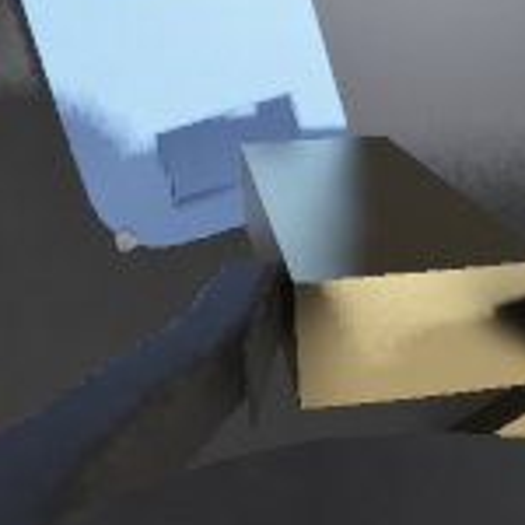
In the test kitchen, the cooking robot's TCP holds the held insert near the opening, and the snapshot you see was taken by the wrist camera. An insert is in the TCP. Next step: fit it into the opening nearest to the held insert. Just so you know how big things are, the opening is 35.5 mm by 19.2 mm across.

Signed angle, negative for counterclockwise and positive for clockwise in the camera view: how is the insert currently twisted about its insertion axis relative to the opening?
15°
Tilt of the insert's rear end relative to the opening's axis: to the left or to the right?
Right
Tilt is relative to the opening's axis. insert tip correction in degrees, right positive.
3
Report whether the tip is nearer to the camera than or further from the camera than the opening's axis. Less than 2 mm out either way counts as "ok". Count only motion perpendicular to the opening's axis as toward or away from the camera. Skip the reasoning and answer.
Further
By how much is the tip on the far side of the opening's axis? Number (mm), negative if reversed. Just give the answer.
3.2
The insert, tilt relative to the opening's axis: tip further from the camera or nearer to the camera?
Further
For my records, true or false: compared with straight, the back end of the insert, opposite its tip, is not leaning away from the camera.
True
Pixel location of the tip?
[314, 176]
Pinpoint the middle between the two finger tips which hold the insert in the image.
[409, 297]
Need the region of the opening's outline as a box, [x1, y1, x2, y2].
[153, 94, 310, 206]
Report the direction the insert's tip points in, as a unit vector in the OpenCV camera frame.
[-0.21, -0.14, 0.97]
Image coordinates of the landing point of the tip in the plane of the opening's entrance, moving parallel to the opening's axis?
[305, 149]
